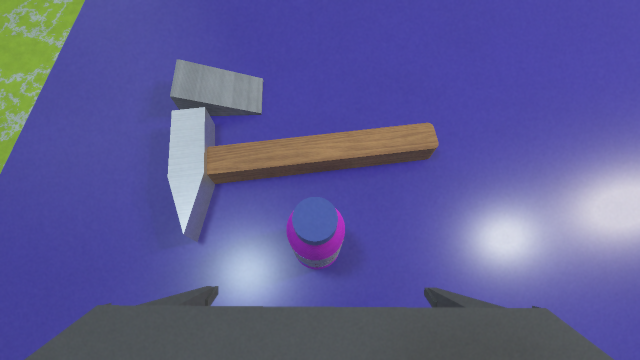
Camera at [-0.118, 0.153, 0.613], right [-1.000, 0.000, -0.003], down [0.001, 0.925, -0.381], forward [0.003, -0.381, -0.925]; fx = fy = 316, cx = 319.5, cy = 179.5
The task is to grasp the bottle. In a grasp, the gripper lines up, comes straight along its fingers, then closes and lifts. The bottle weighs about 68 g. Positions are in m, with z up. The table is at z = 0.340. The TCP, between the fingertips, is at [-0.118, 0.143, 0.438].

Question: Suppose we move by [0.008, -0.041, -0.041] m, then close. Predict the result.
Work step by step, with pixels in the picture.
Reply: Open fingertips: [232, 231] and [387, 232]
Their height above the table: 0.056 m
Way in: clear.
The fingers overlap it by 0.029 m from their tips.
Width at the pads: 0.040 m
Once gripped, the pads press on it head-on.
Weight: about 68 g
Center of mass: [316, 235]
The pads can hold that.
Answer: It's held firmly, and lifts cleanly.

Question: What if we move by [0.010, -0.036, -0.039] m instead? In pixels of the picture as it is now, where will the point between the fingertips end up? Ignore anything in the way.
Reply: [306, 238]

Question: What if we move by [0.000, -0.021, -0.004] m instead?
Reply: [321, 252]

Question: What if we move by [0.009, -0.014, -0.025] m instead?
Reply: [307, 269]

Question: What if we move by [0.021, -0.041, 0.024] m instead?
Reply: [279, 201]

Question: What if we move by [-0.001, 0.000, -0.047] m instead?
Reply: [322, 294]

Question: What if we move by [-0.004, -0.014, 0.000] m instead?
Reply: [329, 262]

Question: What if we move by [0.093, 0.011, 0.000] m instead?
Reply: [140, 312]

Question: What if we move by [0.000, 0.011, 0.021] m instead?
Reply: [321, 314]
